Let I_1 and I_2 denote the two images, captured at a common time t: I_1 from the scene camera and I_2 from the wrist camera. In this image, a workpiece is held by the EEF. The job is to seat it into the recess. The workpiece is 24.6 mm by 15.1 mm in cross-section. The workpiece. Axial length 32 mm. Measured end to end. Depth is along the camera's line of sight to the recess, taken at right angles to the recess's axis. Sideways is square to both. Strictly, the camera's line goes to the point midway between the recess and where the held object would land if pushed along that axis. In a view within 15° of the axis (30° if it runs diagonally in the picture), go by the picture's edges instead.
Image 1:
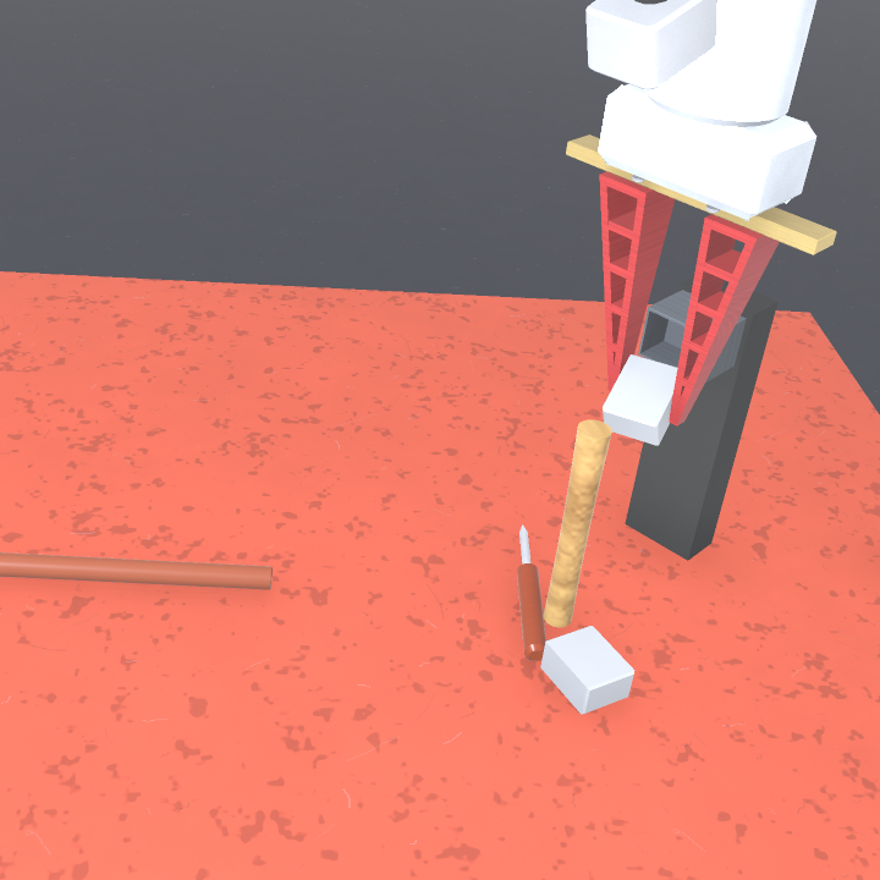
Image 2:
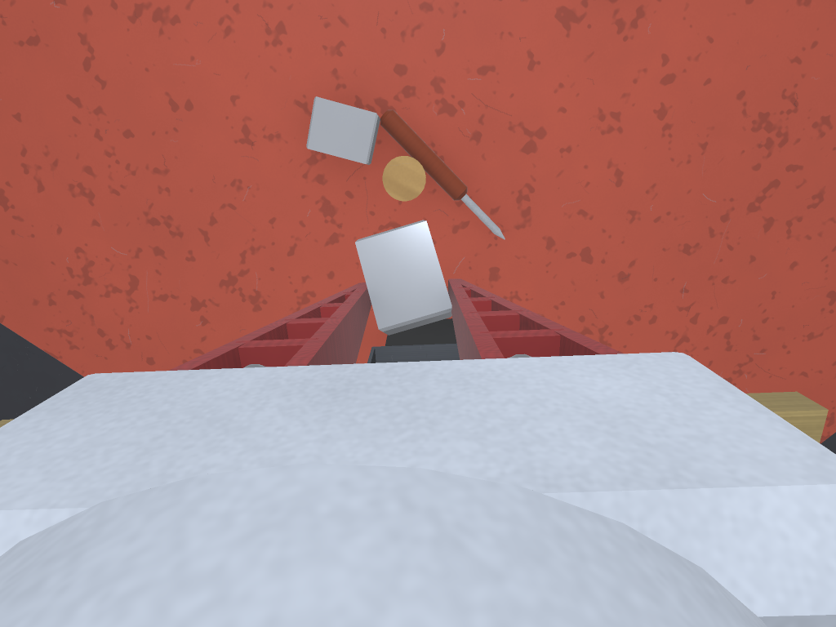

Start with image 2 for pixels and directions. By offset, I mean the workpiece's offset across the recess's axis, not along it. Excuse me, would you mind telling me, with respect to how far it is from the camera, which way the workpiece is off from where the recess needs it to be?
Too far from the camera

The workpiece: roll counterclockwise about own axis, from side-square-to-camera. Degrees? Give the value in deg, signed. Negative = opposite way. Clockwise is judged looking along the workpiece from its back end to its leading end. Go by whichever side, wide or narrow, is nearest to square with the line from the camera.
-3

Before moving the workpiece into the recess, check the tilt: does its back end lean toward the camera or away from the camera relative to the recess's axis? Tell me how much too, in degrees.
Away, 27°

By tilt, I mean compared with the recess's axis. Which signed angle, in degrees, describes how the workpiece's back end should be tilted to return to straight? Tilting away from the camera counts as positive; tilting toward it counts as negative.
-27°
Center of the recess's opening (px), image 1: (674, 346)
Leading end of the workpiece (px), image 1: (659, 371)
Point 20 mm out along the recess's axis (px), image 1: (647, 360)
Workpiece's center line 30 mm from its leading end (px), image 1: (631, 424)
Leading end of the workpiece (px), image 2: (418, 324)
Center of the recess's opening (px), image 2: (419, 358)
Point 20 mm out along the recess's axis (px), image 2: (416, 297)
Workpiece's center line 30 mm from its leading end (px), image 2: (394, 241)
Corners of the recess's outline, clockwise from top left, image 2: (374, 347), (464, 344), (470, 370), (367, 374)
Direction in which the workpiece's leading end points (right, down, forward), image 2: [0.27, 0.95, -0.15]
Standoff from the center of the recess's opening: 8.2 mm
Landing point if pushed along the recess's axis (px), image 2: (419, 346)
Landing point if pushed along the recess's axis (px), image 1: (669, 365)

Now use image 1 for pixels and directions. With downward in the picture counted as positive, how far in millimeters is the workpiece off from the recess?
+6.4 mm

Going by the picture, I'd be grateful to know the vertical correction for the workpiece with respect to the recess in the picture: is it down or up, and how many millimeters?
Up, 6.4 mm

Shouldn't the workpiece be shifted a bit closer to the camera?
Yes
